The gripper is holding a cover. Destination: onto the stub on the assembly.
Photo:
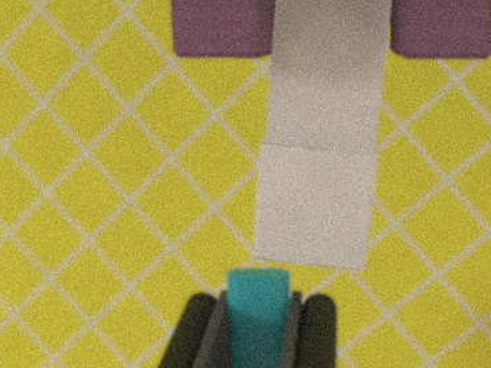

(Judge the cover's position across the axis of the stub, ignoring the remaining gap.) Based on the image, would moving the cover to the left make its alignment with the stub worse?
No
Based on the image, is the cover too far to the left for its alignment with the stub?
No
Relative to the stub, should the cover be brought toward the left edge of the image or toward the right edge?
It should be brought toward the left edge.
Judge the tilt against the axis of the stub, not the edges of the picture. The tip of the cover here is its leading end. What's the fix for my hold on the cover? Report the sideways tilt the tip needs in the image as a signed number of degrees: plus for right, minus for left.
5.5°
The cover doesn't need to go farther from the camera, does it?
Yes, it does.
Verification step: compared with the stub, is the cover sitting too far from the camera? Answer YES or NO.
NO
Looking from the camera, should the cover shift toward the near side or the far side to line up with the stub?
Far side
